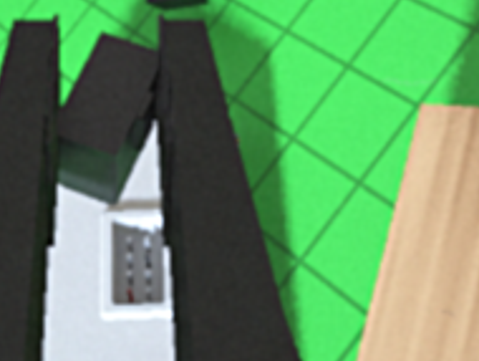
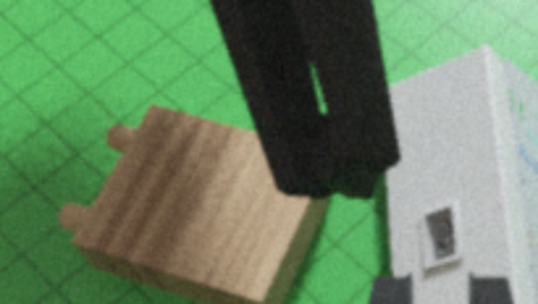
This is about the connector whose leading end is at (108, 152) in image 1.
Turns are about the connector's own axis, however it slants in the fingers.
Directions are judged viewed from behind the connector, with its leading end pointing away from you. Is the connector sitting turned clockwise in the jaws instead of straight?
yes
